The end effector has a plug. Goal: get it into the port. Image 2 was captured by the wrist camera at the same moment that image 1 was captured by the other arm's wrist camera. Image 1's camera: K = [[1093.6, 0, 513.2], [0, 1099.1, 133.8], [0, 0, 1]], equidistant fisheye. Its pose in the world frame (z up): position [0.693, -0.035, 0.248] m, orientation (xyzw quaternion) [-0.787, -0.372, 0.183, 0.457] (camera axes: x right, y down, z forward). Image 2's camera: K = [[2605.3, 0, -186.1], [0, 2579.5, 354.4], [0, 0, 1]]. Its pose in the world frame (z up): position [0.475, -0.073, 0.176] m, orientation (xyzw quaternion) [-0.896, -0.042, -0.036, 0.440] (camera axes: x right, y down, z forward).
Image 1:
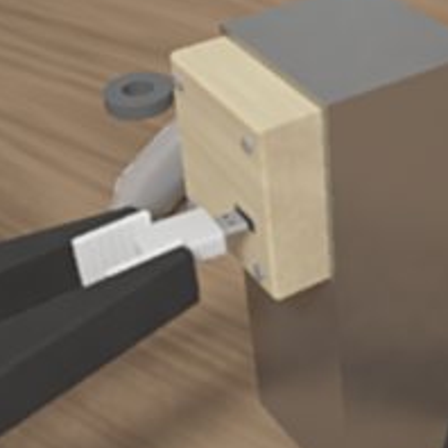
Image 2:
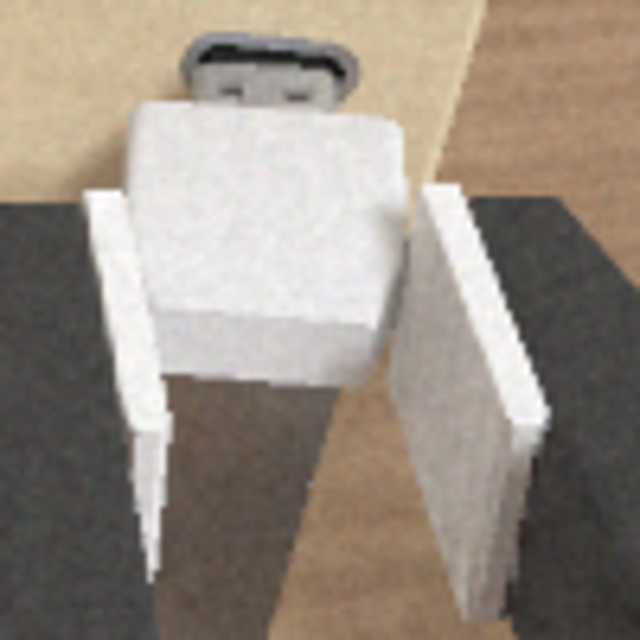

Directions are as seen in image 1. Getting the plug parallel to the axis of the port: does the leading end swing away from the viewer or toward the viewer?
away
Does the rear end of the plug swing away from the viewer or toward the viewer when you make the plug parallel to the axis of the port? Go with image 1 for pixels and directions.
toward
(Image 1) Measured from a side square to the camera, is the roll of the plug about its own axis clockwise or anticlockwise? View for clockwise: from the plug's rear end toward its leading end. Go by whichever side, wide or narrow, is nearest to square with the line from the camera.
clockwise
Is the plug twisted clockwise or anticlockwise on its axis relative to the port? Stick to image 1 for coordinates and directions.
anticlockwise
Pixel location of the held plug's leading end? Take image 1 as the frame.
[242, 220]
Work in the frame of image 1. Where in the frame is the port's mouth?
[244, 218]
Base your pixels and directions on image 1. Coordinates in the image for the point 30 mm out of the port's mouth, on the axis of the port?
[129, 264]
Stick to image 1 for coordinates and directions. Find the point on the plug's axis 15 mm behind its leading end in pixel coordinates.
[183, 240]
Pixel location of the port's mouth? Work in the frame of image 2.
[270, 70]
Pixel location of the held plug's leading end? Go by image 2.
[263, 81]
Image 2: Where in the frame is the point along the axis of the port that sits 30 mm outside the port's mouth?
[329, 388]
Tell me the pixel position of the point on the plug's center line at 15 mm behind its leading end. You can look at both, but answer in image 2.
[259, 228]
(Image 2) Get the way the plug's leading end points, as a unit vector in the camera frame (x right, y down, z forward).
[0.15, -0.61, 0.78]
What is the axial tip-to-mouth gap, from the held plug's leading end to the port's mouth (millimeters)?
0.6 mm
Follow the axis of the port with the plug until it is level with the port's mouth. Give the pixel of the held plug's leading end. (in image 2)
[262, 76]
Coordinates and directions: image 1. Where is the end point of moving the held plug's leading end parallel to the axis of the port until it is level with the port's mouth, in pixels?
[244, 219]
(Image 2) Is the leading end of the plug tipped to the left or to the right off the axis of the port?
right
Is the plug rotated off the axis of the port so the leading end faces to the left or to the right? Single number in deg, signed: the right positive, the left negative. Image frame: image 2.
6
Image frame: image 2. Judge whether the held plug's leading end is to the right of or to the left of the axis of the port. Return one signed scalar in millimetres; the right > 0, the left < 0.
-0.5
